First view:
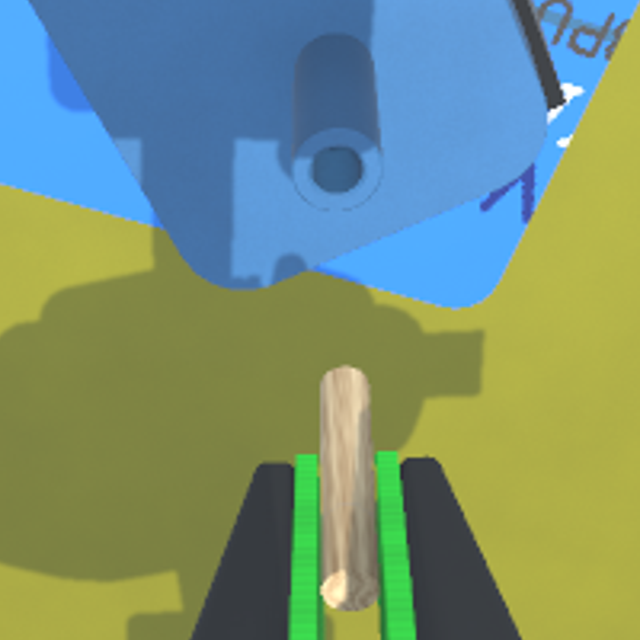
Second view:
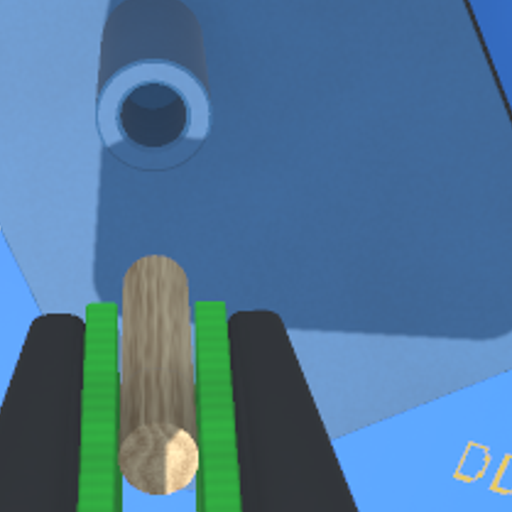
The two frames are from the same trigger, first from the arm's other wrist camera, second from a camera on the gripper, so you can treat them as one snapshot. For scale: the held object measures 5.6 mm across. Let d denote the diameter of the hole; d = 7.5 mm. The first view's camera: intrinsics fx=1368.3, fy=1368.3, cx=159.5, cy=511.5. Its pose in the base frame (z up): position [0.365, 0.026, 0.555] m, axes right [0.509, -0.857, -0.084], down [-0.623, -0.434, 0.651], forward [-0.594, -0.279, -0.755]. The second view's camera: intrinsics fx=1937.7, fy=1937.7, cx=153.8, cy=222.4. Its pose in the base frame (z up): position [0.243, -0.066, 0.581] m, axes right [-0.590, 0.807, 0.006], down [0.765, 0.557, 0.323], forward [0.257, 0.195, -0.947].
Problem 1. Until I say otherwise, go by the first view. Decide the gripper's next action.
It's lined up and straight, so slide it straight in.
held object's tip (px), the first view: x=344, y=386
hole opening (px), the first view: x=337, y=172
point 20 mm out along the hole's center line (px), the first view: x=339, y=241
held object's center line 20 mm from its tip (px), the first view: x=347, y=497
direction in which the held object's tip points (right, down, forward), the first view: [0.08, -0.65, 0.76]
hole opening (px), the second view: x=153, y=116
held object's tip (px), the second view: x=155, y=285
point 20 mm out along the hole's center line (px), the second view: x=154, y=169
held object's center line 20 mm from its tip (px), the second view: x=157, y=378
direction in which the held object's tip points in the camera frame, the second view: [-0.01, -0.32, 0.95]
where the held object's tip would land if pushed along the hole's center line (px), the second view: x=152, y=117
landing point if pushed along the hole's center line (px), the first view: x=338, y=171
